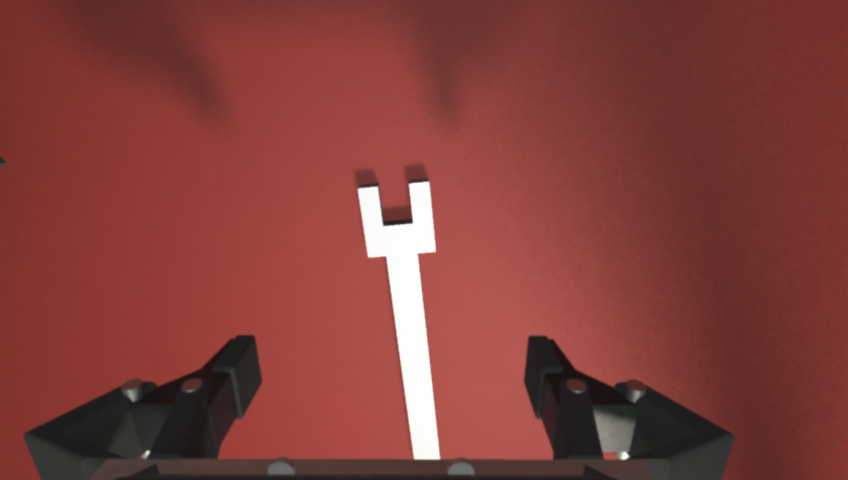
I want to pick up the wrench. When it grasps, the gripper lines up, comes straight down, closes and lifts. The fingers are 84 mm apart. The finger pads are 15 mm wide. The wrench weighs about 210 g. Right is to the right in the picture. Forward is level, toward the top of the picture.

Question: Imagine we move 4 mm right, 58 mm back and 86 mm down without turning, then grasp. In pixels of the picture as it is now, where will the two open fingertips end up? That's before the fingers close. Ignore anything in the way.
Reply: [338, 352] and [490, 352]

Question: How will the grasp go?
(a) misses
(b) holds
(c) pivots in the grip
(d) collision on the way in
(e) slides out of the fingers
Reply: b
